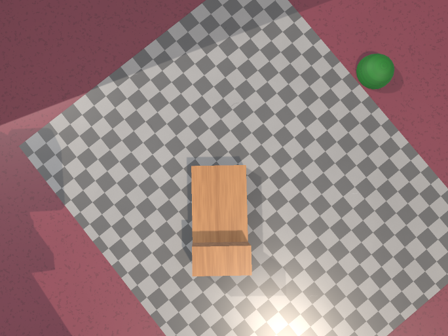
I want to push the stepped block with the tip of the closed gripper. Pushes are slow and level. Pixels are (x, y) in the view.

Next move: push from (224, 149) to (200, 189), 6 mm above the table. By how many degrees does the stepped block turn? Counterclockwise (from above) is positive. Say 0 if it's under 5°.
17
